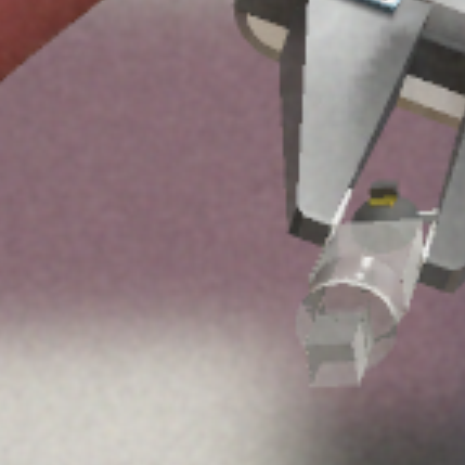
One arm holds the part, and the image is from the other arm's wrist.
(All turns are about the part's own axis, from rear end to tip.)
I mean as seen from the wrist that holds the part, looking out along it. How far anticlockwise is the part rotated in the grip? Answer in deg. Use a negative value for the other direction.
-25
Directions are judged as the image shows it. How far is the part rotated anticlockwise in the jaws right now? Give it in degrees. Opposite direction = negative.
25
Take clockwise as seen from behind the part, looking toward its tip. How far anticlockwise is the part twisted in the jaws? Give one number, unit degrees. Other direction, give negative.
-25
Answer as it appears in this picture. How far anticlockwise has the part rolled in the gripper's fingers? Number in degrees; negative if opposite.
25
